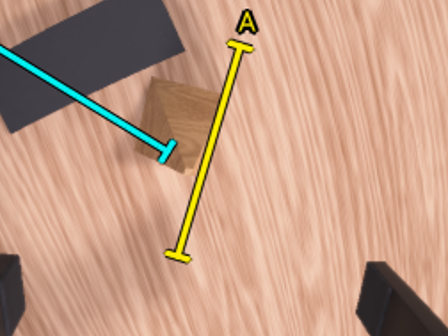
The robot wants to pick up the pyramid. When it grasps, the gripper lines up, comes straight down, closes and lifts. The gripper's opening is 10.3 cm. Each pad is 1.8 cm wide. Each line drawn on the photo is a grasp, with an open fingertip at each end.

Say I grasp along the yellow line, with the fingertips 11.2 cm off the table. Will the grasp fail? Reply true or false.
false
